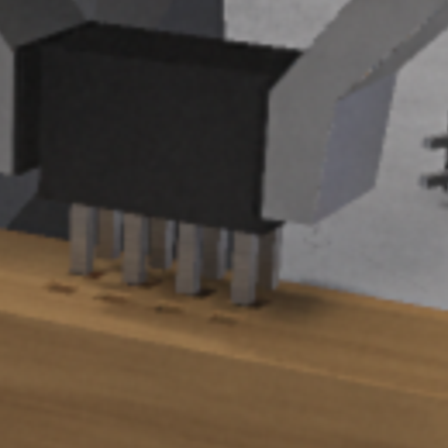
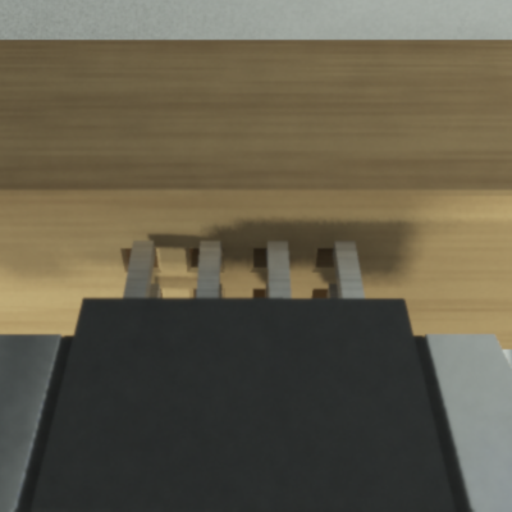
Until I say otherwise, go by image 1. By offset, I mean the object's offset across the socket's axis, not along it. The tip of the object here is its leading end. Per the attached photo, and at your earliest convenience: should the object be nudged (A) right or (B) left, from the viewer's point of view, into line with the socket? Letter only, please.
B
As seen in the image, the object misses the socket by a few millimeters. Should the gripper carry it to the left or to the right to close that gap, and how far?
To the left, 2 mm
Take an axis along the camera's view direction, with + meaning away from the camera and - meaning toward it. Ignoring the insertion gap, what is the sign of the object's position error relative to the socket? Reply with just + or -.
+
